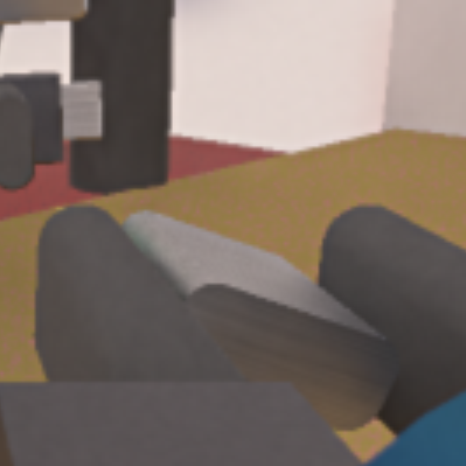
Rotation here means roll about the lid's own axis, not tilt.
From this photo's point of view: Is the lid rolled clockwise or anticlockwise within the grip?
Clockwise
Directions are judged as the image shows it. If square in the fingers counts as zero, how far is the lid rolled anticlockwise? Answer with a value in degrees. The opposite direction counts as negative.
-19
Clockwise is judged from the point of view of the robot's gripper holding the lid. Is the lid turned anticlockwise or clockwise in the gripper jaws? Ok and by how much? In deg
Clockwise, 19 deg
